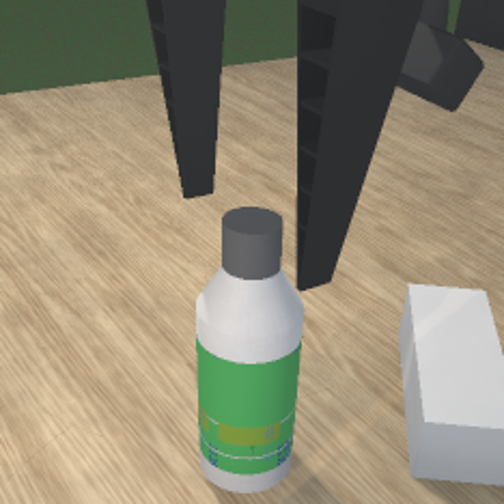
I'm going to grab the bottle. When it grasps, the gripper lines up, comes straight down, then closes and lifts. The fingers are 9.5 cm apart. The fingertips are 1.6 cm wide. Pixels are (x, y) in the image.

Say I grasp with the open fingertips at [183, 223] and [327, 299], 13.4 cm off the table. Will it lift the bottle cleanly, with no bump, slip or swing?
Yes
